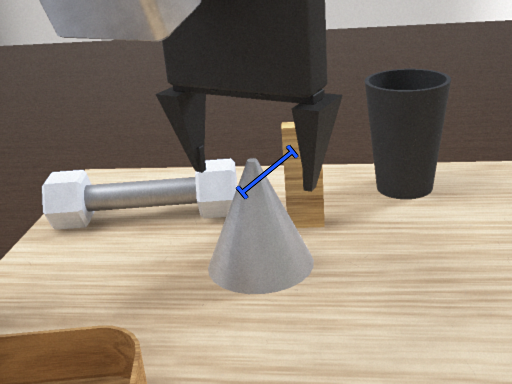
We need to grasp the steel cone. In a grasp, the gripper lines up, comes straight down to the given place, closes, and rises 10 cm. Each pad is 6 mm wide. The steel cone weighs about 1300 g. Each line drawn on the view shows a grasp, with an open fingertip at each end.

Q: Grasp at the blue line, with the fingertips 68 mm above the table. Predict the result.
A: A finger hits the tall block on the way in.
